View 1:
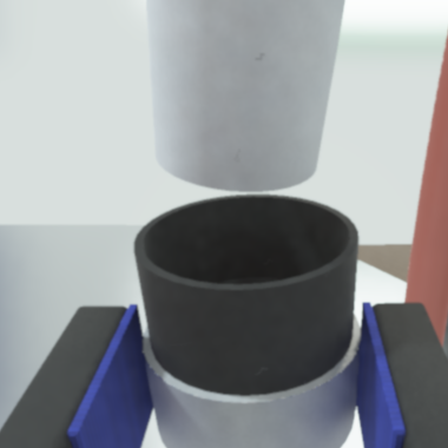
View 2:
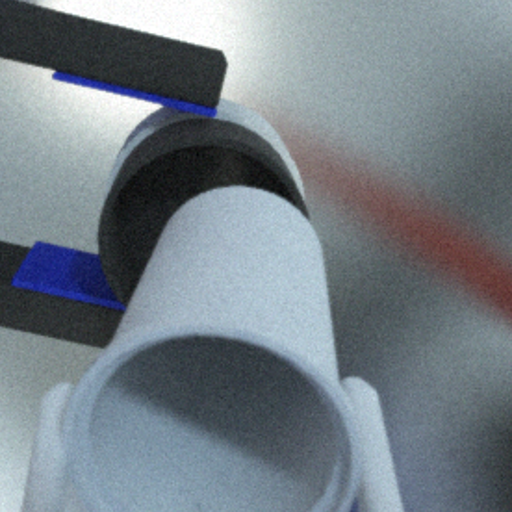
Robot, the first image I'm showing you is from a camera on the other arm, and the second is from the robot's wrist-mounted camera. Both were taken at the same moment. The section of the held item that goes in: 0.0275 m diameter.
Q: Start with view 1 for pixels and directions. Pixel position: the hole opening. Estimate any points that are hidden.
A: (246, 233)
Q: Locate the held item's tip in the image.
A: (237, 156)
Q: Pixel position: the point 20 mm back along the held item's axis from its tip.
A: (244, 29)
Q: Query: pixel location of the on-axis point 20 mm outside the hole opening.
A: (240, 114)
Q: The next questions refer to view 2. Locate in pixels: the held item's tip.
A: (239, 264)
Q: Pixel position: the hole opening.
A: (204, 242)
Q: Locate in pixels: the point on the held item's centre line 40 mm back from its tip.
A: (215, 415)
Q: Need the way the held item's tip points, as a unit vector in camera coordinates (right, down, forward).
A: [0.11, -0.32, 0.94]
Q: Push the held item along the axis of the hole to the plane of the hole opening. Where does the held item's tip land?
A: (236, 241)
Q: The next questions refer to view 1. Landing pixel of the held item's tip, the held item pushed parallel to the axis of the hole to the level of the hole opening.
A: (241, 220)
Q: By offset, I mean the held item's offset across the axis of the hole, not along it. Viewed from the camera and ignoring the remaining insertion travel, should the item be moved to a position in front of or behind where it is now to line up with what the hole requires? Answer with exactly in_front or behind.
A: in_front
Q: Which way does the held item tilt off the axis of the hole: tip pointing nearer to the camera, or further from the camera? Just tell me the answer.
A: further
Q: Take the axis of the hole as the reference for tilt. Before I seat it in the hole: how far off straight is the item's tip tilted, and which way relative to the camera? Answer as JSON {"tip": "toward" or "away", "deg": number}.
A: {"tip": "away", "deg": 6}
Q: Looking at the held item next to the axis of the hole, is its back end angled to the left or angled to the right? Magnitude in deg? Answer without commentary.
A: right, 6°
